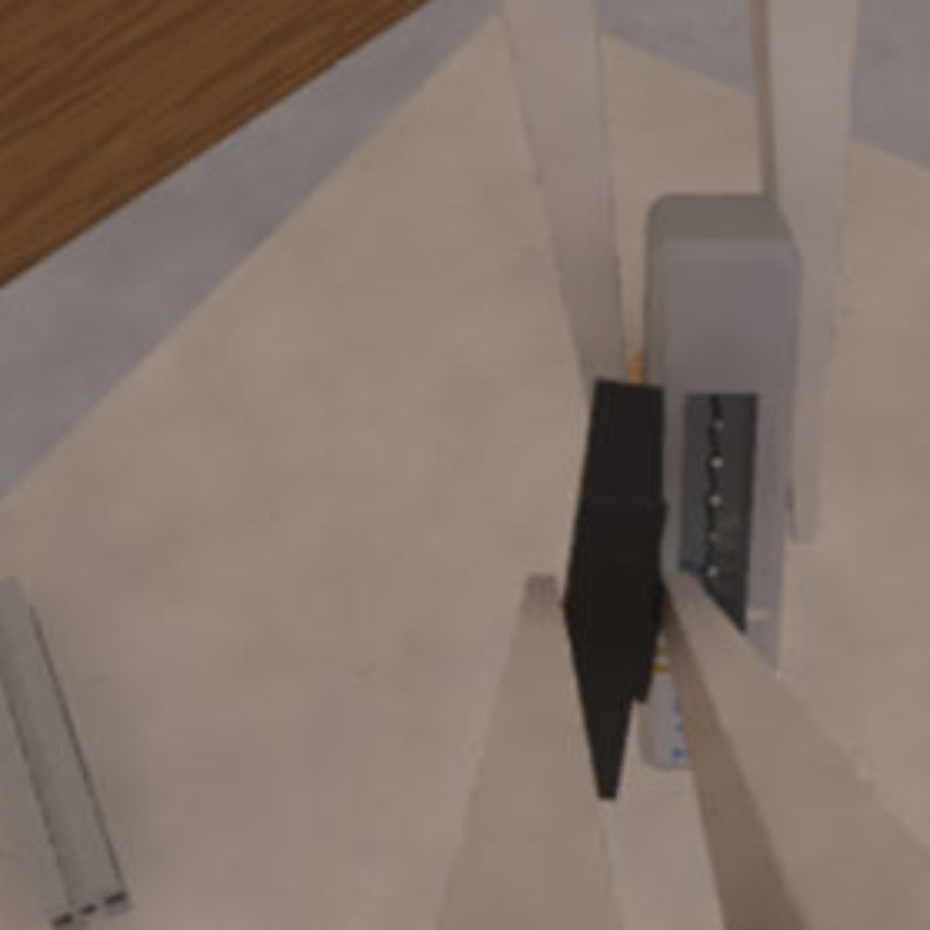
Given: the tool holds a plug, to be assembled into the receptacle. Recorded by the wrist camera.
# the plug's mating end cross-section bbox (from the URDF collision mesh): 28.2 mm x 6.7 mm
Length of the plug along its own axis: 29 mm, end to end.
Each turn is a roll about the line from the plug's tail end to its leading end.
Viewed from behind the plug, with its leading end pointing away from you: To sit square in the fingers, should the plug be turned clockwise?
no
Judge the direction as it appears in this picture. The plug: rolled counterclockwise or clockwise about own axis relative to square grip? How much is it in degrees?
clockwise, 7 degrees
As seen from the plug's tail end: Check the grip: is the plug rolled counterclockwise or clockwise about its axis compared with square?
clockwise
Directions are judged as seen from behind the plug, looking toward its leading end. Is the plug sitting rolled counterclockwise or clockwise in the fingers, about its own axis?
clockwise
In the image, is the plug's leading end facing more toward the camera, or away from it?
away
